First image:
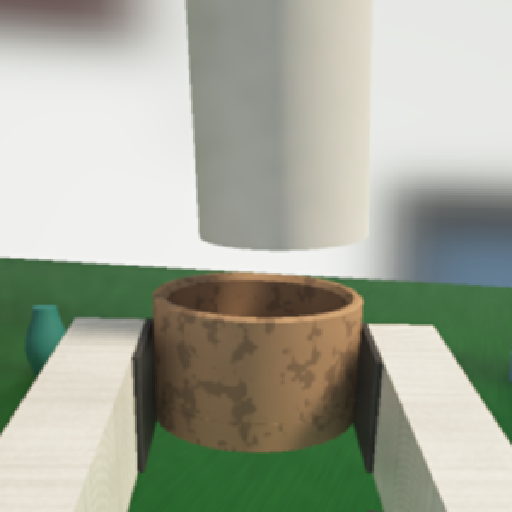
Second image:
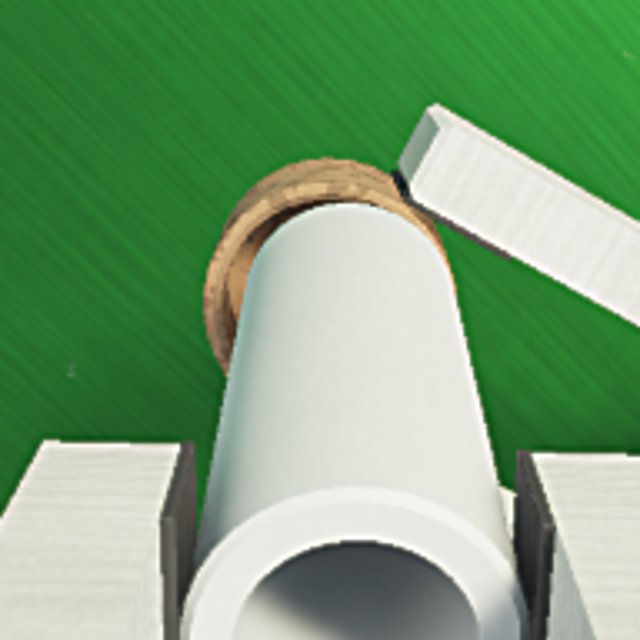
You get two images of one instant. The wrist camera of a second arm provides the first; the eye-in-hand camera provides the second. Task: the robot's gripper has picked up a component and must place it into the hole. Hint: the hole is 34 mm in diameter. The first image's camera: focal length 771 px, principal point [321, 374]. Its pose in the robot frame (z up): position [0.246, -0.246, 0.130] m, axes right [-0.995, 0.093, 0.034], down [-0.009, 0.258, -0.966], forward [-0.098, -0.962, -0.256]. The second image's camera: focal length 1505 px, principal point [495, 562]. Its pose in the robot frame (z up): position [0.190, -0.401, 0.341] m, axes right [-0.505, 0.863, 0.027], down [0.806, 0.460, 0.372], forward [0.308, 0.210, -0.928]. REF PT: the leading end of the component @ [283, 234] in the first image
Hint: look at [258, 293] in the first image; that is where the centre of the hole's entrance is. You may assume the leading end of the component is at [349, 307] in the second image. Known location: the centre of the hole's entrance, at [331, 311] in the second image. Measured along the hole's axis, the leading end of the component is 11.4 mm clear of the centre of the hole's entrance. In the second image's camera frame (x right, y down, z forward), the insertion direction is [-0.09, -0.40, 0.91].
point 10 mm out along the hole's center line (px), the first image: [259, 240]
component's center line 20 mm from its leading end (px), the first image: [281, 119]
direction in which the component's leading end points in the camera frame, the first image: [0.00, 0.93, 0.36]
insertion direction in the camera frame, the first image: [-0.05, 0.94, 0.33]
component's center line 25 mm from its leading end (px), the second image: [351, 364]
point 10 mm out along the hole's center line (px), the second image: [330, 327]
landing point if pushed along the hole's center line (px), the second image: [349, 289]
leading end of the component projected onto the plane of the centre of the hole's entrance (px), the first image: [281, 294]
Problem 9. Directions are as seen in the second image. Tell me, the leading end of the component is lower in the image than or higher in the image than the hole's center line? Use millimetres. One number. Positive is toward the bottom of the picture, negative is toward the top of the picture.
-3.3
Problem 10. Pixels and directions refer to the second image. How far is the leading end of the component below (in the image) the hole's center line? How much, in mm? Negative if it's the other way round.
-3.3
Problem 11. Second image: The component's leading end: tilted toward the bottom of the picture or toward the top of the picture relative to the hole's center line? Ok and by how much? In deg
up, 3 degrees
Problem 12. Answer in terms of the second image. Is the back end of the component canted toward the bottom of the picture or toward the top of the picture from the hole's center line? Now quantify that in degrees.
down, 3 degrees
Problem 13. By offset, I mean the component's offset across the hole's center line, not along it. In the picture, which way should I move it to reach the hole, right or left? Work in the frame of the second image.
left
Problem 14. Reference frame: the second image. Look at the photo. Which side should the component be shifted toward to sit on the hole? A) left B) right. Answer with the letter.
A
